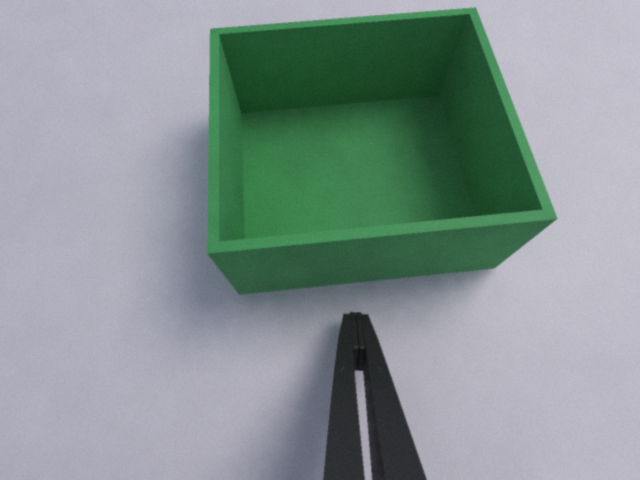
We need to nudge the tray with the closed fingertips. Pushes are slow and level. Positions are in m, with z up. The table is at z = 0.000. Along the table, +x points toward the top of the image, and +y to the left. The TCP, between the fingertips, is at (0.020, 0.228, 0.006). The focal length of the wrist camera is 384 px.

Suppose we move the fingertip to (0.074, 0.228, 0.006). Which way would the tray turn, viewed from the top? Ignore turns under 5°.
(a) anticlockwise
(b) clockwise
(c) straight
c

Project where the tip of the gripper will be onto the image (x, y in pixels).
(351, 212)

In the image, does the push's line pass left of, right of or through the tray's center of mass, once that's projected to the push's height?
Through it
